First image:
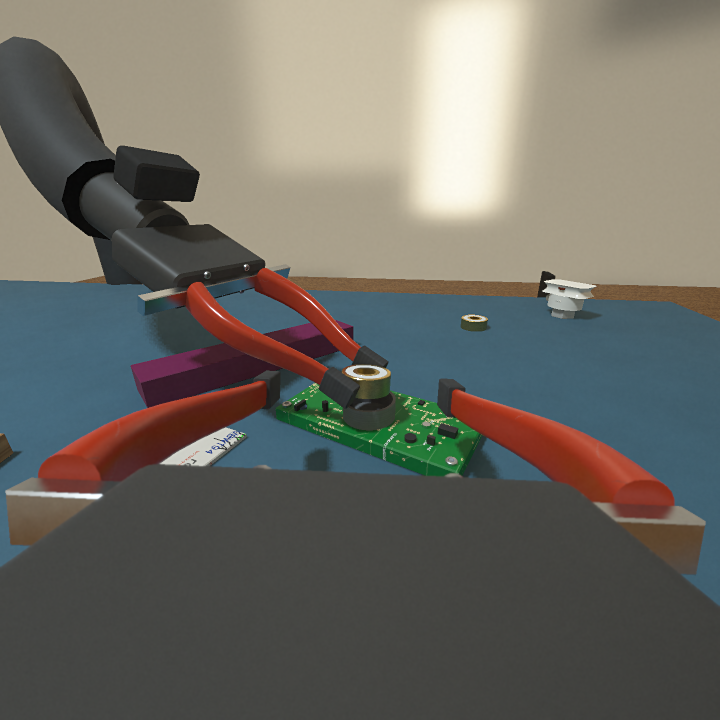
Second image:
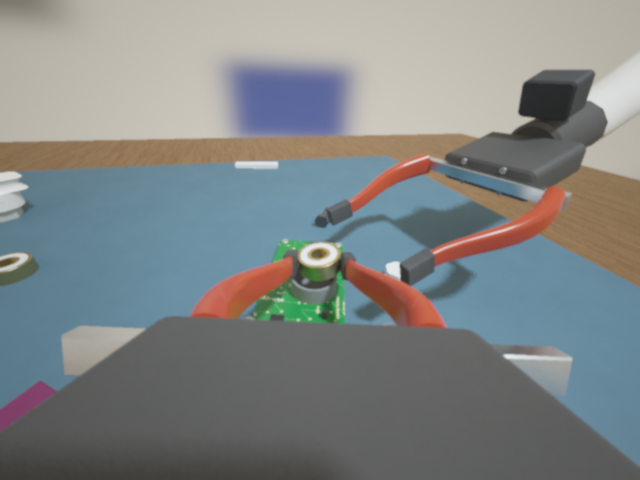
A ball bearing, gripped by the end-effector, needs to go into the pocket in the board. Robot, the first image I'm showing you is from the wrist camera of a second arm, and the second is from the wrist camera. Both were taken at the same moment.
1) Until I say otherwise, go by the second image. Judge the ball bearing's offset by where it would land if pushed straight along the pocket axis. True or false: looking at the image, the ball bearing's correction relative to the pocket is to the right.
False
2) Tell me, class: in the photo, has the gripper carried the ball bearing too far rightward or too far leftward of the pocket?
It has carried it too far rightward.
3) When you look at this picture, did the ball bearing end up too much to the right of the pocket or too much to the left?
right
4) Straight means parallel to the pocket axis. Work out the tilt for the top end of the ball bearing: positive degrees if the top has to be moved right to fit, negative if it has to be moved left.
+8°
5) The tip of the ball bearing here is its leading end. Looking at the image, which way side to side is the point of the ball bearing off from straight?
Right
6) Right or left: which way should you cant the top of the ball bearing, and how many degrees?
Right, 8 degrees
